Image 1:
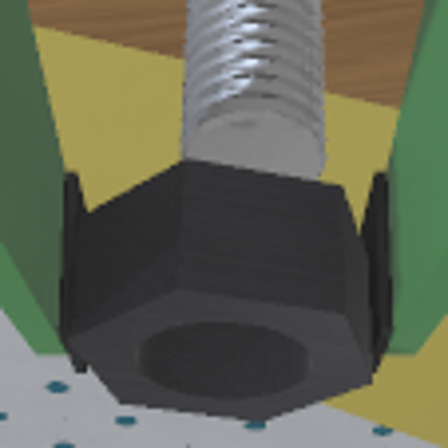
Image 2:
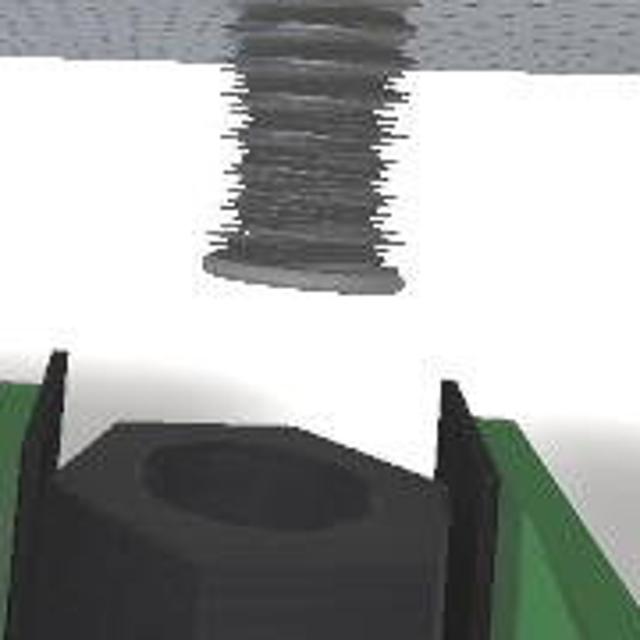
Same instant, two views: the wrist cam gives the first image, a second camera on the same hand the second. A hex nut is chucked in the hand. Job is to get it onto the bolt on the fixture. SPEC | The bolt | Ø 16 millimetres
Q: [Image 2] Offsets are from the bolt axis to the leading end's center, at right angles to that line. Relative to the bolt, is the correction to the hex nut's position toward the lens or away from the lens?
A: Away from the lens

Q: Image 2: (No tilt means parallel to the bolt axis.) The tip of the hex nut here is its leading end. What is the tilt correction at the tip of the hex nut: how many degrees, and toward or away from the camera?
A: 5° away from the camera

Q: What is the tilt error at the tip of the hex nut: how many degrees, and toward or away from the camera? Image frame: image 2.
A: 5° toward the camera

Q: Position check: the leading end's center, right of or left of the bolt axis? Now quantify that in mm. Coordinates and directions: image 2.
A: left, 2.1 mm

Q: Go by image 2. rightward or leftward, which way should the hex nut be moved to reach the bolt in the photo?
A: rightward

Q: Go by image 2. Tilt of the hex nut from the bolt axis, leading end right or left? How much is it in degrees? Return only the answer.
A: right, 1 degree

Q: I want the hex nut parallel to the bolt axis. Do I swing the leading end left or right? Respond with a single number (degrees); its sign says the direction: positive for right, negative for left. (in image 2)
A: -1
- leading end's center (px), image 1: (228, 238)
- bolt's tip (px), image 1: (252, 164)
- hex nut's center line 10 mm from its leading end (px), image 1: (224, 328)
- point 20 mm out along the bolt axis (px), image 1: (251, 324)
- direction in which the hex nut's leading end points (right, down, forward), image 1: [0.03, -0.88, 0.47]
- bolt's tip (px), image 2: (301, 281)
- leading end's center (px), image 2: (256, 481)
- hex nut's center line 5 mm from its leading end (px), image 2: (248, 563)
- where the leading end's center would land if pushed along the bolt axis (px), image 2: (272, 284)
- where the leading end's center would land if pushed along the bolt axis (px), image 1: (230, 139)

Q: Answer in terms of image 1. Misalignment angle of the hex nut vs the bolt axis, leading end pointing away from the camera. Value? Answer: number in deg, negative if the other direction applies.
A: -5

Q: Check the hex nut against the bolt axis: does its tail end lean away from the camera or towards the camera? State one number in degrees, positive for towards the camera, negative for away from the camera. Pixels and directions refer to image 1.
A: -5
